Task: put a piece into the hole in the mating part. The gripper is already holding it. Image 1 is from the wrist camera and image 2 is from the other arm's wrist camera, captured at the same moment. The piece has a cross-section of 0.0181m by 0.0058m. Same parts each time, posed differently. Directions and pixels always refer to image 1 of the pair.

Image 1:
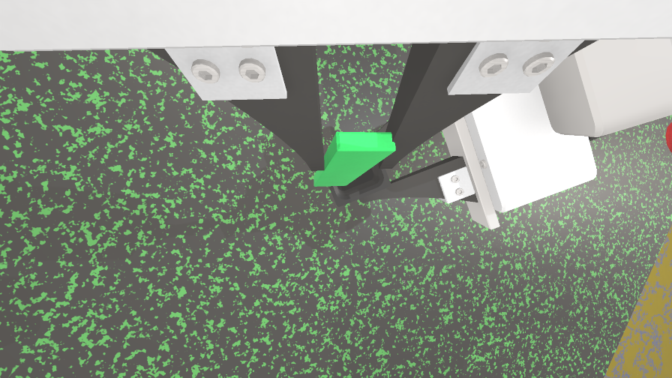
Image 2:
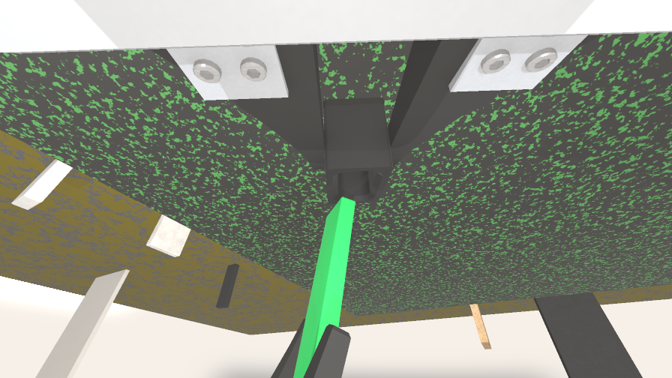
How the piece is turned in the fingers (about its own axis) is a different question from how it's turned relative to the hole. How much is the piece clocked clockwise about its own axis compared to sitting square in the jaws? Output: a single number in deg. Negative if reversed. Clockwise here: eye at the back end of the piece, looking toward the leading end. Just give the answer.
-1.4
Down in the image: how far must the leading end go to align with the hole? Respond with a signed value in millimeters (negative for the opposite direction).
0
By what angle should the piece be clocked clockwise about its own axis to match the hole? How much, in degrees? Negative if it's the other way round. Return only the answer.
-20.5
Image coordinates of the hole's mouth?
(357,179)
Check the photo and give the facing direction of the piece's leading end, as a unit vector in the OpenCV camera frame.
[-0.18, 0.14, 0.97]
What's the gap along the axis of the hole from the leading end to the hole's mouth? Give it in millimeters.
3 mm

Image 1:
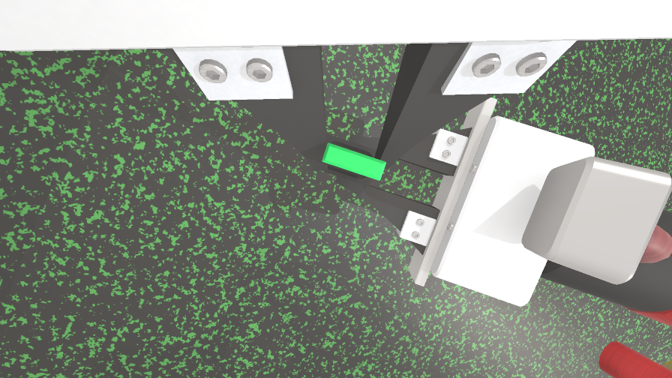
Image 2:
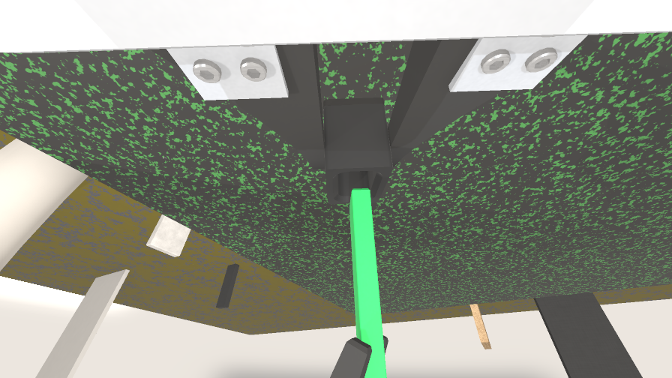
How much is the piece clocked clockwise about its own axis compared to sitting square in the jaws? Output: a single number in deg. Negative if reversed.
19.9
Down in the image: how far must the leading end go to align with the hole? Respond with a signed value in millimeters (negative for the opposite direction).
-1
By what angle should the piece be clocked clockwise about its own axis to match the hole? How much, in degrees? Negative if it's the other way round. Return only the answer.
0.0
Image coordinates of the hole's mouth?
(347,160)
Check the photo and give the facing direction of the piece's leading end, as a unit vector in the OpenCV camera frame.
[0.04, -0.10, 0.99]
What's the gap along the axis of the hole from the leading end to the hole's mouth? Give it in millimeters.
4 mm

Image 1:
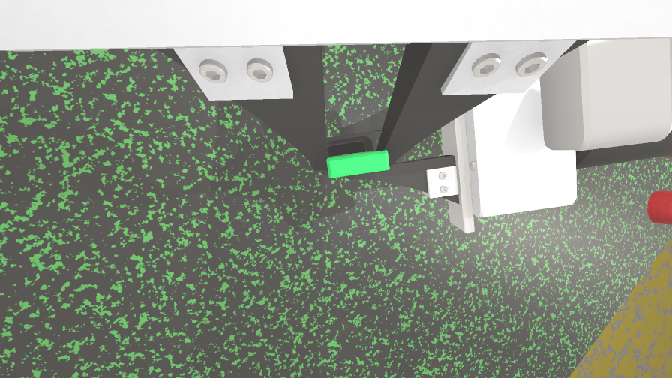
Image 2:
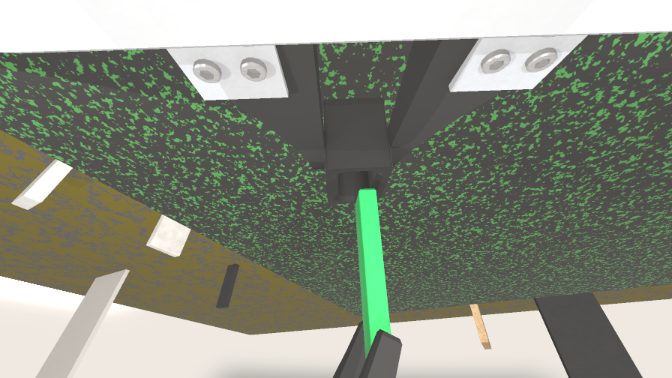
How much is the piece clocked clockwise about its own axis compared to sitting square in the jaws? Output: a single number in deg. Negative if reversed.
-6.6
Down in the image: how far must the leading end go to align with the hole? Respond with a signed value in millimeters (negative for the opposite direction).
-4
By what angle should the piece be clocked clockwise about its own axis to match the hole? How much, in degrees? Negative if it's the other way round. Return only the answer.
-0.6
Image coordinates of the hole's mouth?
(348,153)
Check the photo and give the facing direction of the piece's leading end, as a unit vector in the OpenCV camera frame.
[-0.02, -0.13, 0.99]
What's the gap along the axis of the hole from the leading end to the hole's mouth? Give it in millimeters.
2 mm

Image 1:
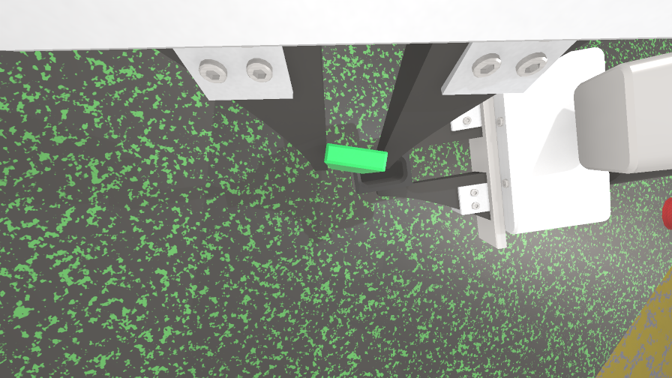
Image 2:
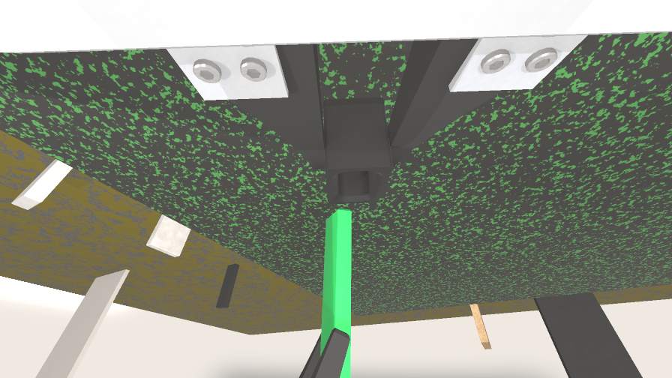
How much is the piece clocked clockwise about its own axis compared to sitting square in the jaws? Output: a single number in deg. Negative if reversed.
10.0
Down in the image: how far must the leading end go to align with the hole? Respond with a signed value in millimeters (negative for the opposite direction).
3
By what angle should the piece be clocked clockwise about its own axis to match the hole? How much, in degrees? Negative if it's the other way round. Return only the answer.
-17.6
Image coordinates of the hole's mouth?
(382,172)
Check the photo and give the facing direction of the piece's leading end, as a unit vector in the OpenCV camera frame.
[0.01, -0.05, 1.00]
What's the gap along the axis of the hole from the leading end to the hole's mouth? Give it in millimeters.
4 mm

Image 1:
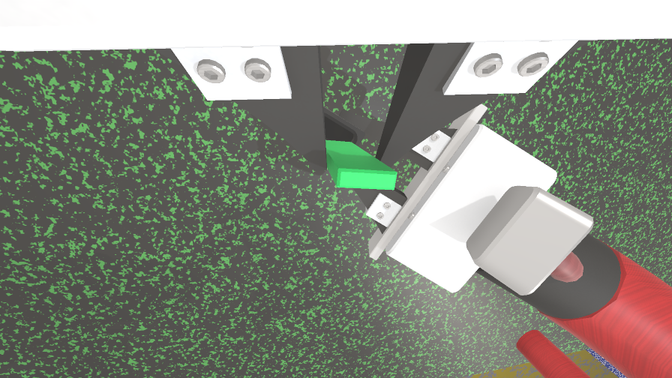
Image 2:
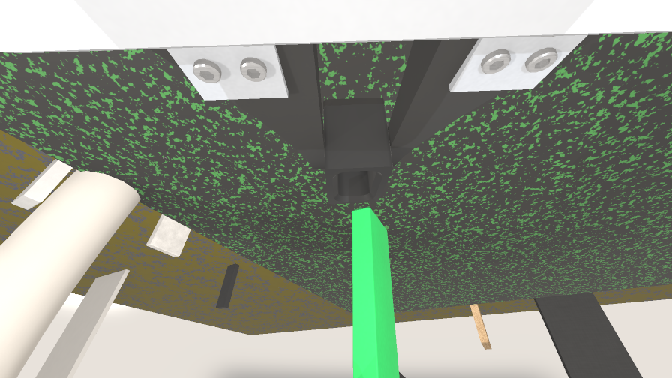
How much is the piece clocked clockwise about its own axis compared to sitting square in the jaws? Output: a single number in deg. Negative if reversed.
6.8
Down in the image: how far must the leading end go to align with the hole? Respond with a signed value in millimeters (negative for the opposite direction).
-5
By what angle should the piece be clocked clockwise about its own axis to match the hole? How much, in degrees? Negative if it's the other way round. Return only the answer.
25.2
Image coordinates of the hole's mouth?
(332,134)
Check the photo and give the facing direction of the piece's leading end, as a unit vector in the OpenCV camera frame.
[-0.15, -0.31, 0.94]
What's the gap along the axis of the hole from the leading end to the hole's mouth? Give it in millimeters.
13 mm
